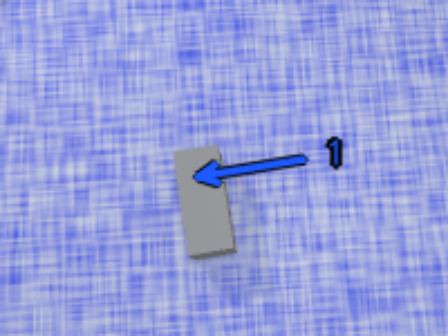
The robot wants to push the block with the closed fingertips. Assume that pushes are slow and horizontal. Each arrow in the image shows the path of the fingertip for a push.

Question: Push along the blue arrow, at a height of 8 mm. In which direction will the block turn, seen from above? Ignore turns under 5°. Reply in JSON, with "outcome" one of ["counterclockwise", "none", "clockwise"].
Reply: {"outcome": "counterclockwise"}
